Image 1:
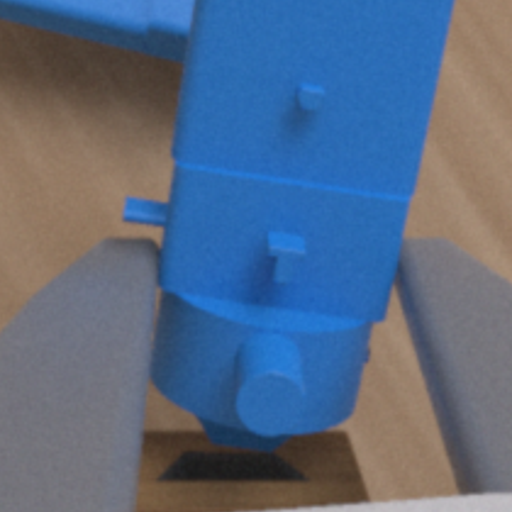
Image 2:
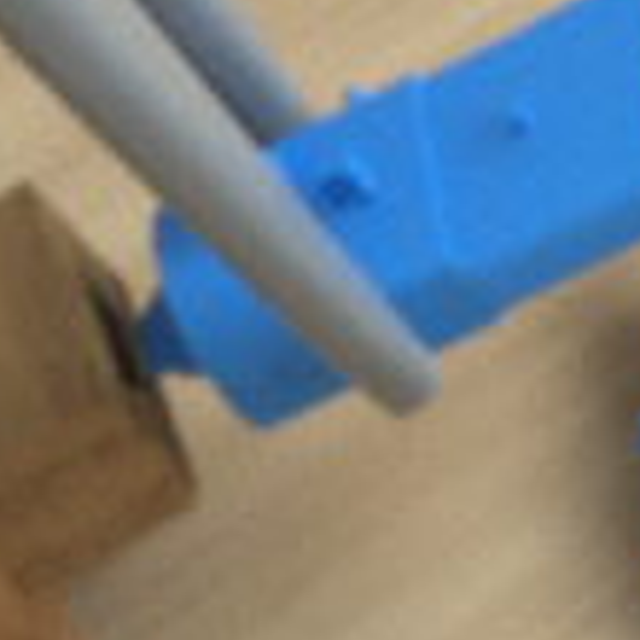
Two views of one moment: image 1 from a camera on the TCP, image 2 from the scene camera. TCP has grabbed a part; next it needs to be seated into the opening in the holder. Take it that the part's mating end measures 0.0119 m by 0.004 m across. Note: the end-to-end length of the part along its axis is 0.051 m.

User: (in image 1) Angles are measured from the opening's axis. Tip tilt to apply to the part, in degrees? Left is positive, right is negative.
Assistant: -6.9°
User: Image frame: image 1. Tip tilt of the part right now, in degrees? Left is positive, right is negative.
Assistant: +6.9°
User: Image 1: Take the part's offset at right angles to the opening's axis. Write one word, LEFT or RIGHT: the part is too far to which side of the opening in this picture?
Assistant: RIGHT
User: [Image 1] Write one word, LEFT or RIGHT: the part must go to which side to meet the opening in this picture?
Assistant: LEFT
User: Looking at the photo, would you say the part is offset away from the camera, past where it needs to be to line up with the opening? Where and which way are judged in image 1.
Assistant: Yes
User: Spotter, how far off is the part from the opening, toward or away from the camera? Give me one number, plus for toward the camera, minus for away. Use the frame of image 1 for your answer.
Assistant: -2.3 mm
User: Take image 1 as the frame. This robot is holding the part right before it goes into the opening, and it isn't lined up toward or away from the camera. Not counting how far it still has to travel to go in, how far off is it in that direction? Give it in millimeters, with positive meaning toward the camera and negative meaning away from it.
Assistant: -2.3 mm
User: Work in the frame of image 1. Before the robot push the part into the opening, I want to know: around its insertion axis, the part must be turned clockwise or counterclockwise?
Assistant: Counterclockwise
